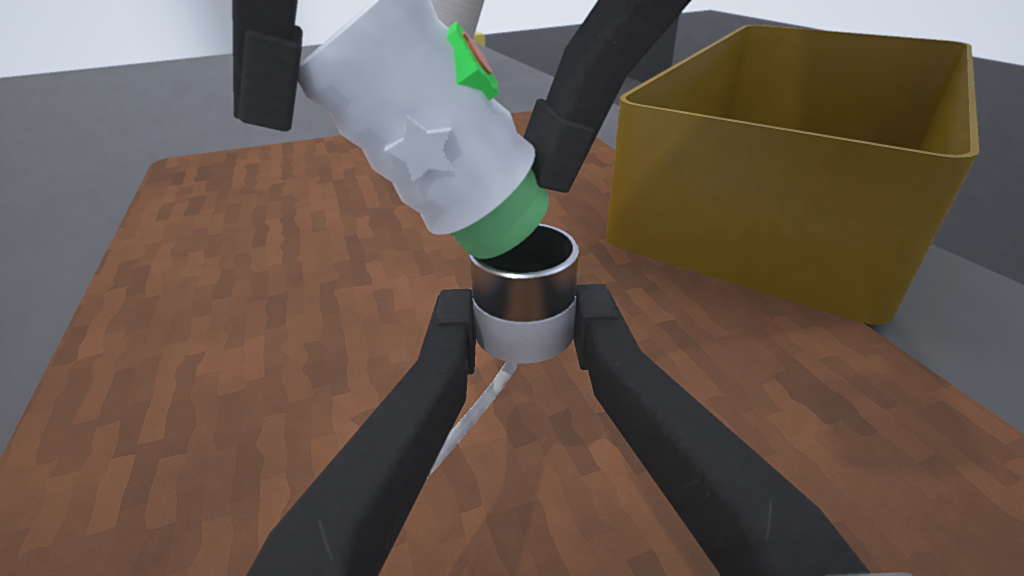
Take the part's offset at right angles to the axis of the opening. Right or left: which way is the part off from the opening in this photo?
It's off to the left.
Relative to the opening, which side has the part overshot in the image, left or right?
Left
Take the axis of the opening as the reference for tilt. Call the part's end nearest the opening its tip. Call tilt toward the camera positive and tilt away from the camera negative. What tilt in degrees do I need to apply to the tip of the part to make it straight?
+5°
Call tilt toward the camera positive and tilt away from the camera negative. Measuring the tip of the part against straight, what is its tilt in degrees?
-5°
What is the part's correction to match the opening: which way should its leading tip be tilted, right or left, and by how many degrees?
Left, 33 degrees
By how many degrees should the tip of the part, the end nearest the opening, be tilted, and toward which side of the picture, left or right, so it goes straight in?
33° to the left
